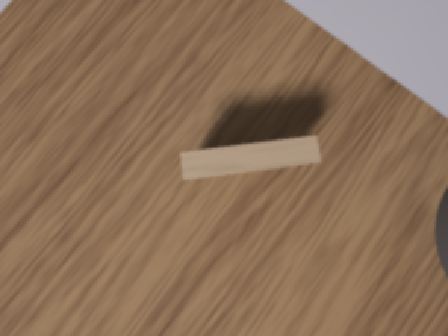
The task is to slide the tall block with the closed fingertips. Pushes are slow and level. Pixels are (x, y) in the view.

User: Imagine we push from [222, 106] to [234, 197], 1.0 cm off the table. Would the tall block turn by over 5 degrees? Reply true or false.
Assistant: true

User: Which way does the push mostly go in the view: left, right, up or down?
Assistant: down
